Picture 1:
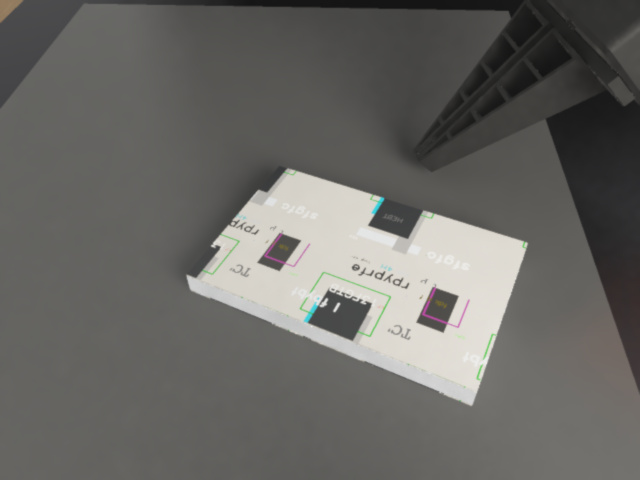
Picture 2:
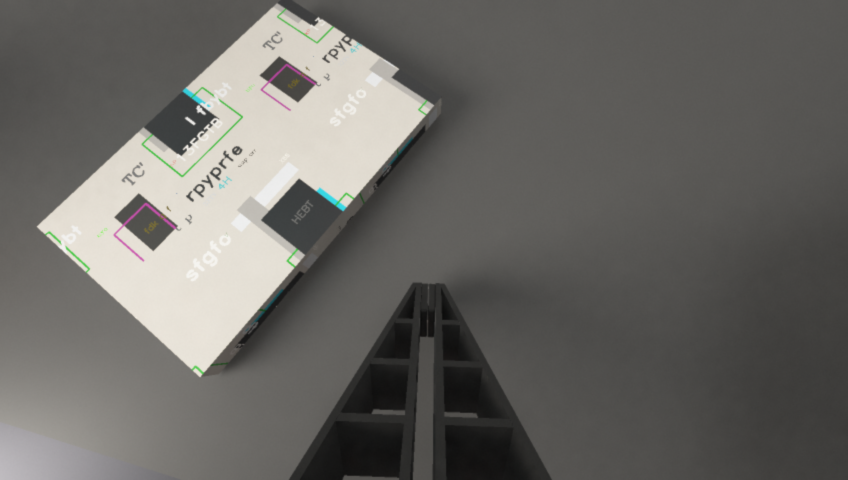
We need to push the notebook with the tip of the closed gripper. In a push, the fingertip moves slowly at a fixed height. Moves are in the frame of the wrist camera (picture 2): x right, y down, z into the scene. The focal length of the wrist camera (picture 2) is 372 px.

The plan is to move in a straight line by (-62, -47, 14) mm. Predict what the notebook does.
It slides along with almost no turn.
